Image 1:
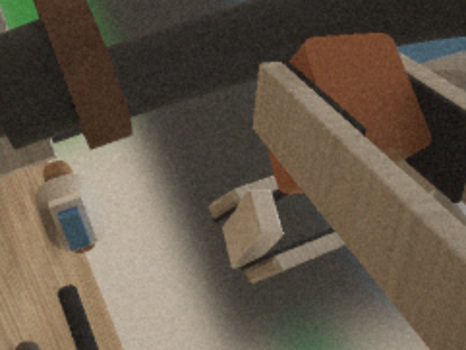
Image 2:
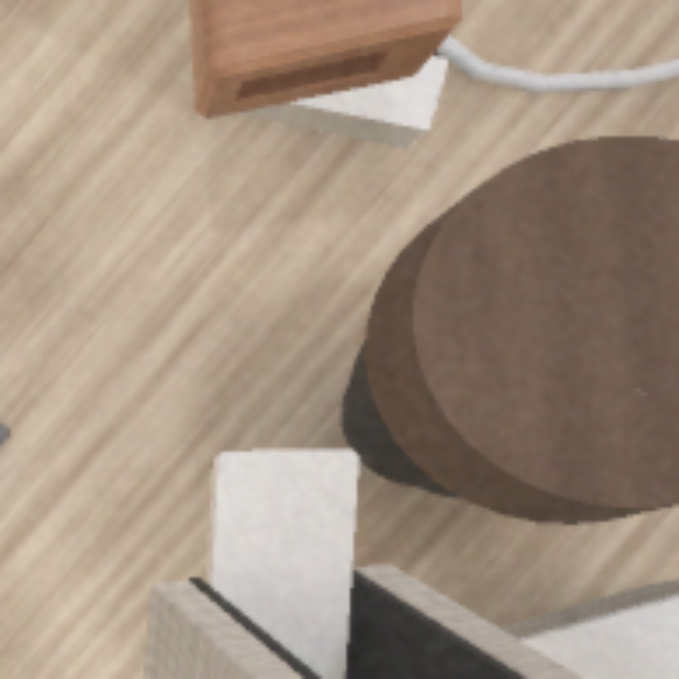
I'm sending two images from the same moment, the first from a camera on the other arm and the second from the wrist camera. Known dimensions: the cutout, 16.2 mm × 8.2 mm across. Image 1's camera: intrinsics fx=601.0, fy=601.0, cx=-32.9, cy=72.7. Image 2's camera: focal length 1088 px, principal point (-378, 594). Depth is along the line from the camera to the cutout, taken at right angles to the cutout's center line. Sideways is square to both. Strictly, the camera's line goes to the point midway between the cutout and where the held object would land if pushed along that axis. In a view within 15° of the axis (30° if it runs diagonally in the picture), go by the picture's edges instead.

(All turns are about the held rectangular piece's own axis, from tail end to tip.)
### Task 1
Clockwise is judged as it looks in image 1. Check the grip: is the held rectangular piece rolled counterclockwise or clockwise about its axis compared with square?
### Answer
clockwise
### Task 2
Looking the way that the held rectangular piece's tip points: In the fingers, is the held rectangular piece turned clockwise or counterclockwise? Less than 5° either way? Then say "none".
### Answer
counterclockwise
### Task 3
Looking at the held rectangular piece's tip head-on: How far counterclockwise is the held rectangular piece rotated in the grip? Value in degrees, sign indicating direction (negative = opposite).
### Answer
-19
